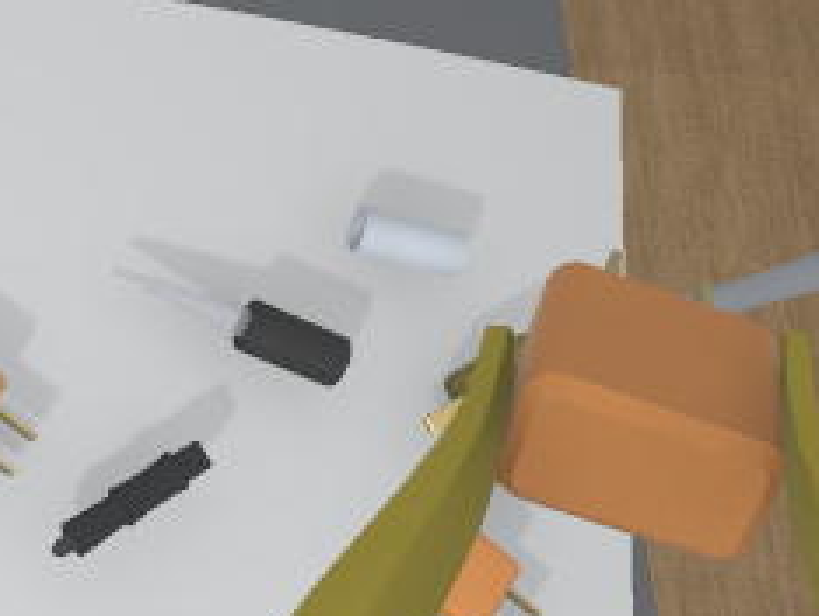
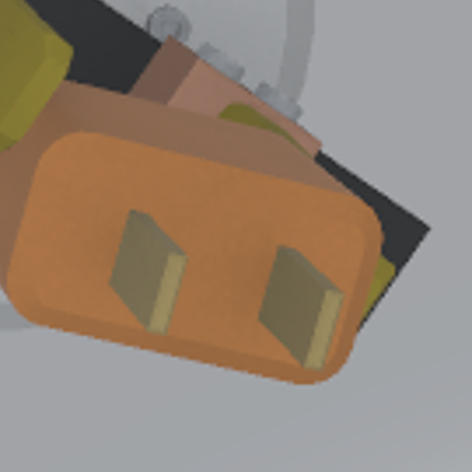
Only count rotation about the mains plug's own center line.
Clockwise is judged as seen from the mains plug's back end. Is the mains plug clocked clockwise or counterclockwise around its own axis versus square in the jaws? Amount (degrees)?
clockwise, 20°
